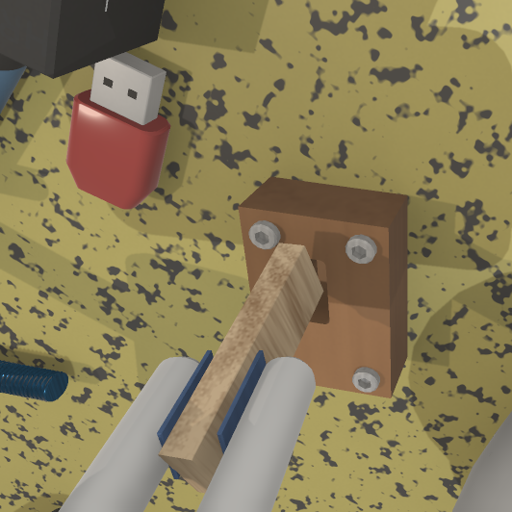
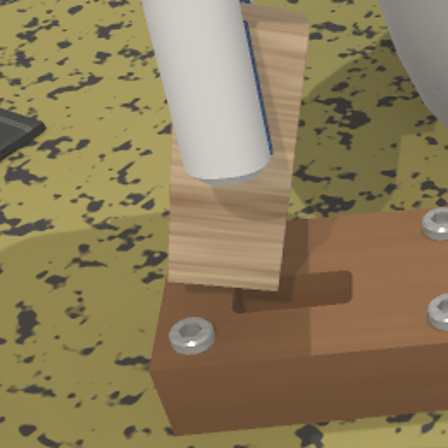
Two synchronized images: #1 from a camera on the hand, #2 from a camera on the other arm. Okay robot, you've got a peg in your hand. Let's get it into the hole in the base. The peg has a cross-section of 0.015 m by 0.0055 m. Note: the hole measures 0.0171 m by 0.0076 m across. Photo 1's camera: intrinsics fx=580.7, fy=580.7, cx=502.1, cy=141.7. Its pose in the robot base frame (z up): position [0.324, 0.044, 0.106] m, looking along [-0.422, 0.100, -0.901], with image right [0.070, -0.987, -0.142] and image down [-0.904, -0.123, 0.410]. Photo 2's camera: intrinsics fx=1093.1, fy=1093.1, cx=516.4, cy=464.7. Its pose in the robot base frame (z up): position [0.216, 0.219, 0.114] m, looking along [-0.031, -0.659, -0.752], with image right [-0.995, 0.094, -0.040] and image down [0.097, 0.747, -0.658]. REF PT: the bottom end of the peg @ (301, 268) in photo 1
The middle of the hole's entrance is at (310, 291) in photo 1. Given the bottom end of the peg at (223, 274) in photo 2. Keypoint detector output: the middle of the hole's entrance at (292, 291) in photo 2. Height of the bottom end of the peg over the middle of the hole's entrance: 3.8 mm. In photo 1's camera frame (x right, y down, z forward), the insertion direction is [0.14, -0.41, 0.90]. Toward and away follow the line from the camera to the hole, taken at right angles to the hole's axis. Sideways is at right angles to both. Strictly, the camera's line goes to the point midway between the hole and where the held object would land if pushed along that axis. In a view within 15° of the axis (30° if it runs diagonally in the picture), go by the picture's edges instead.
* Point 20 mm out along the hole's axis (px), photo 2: (263, 172)
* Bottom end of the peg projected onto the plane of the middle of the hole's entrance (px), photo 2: (230, 294)
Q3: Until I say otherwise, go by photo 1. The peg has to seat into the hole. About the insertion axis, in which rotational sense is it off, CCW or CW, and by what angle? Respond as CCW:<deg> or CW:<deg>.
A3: CCW:4
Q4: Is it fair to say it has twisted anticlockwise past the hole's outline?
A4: Yes
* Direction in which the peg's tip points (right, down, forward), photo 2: [-0.25, 0.65, 0.71]
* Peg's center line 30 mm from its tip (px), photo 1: (225, 418)
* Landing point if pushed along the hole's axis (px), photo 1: (310, 256)
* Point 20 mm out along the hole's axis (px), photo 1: (262, 361)
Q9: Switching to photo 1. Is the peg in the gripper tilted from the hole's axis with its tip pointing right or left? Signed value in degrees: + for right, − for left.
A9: -8
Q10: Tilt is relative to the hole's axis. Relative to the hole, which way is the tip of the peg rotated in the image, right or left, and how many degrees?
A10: Left, 8 degrees
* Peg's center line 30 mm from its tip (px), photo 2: (238, 82)
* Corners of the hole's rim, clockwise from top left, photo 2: (235, 280), (352, 269), (352, 303), (231, 314)
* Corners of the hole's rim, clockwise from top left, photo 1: (290, 255), (325, 261), (329, 325), (297, 319)
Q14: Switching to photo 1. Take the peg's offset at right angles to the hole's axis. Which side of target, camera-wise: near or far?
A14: Near.
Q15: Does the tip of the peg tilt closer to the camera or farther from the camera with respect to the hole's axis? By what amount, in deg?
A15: Closer, 15 deg
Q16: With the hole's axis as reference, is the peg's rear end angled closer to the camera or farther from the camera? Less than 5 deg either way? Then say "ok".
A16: Farther
